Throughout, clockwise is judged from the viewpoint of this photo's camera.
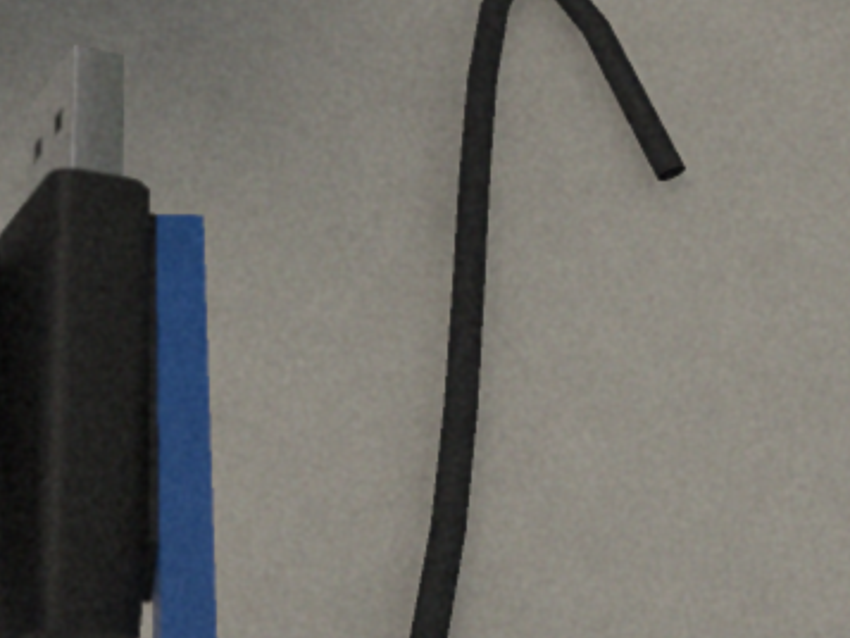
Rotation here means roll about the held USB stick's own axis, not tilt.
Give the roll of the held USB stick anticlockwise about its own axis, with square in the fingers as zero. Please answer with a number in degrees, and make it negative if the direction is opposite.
-18.7
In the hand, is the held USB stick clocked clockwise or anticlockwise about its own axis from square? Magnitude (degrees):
clockwise, 18.7°
